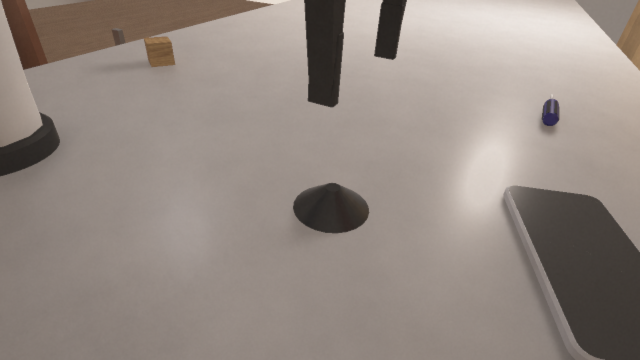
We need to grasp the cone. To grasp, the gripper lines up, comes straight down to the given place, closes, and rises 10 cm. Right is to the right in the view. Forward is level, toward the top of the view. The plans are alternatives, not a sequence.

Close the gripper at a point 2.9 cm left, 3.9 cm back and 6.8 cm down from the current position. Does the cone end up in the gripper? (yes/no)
no

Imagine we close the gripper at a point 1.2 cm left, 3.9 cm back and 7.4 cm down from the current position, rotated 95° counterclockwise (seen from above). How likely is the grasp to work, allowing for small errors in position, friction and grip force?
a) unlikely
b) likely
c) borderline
a

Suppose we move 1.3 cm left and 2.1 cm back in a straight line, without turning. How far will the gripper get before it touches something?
All the way
